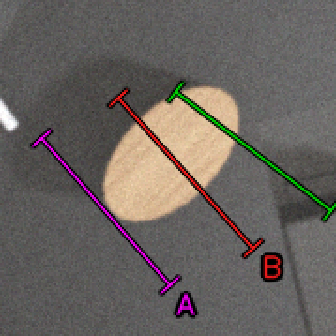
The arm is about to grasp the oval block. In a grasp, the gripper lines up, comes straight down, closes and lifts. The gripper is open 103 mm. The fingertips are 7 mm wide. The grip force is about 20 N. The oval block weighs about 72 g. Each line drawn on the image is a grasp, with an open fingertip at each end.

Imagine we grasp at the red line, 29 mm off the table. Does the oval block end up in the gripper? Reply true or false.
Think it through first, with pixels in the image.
Open fingertips: [118, 98] and [252, 248]
Way in: clear.
The fingers overlap it by 11 mm from their tips.
Width at the pads: 46 mm
Once gripped, the pads press on it head-on.
Weight: about 72 g
Center of mass: [174, 149], 3 mm horizontally from the middle of where it's gripped
The pads can hold that.
Answer: true
